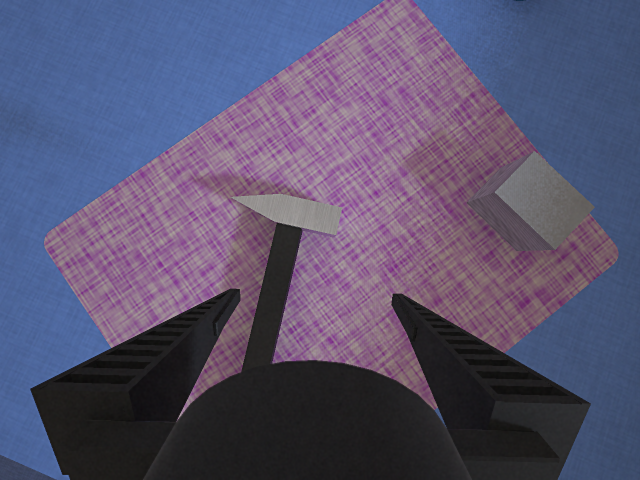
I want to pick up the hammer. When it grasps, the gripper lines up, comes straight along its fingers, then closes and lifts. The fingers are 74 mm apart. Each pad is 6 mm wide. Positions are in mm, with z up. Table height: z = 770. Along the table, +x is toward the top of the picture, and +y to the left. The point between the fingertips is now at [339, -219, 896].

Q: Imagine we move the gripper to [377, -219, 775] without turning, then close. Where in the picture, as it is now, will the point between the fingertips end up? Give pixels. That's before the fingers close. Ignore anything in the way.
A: [317, 239]

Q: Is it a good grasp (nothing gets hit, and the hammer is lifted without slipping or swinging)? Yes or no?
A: No

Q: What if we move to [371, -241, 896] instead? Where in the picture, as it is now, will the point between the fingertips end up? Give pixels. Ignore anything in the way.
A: [360, 232]

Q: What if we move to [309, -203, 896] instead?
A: [283, 361]
